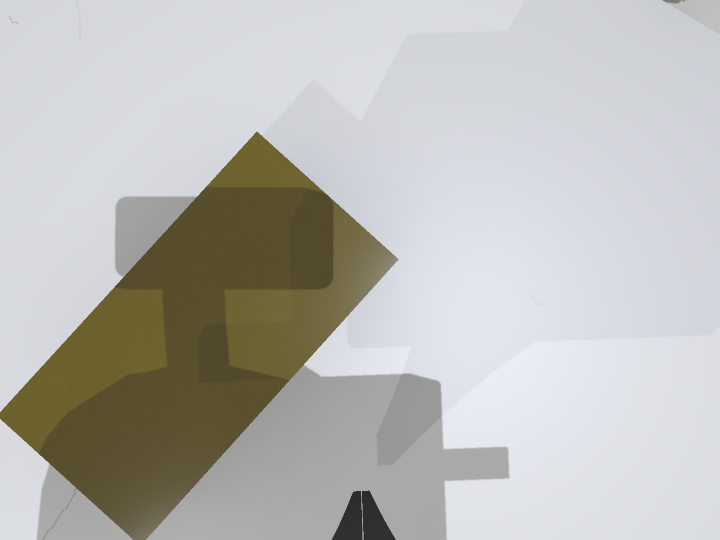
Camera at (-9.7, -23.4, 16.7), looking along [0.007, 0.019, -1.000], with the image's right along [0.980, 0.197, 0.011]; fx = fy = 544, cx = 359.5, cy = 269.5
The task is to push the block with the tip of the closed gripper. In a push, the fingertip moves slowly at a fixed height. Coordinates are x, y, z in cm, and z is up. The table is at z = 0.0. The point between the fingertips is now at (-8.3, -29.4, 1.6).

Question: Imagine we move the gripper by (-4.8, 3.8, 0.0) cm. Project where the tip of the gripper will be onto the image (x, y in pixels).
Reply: (219, 337)

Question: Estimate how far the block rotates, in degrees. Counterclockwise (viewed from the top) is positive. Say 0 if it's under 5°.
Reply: 0

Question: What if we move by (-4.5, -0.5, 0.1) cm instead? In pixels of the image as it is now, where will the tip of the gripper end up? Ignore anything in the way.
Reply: (196, 493)
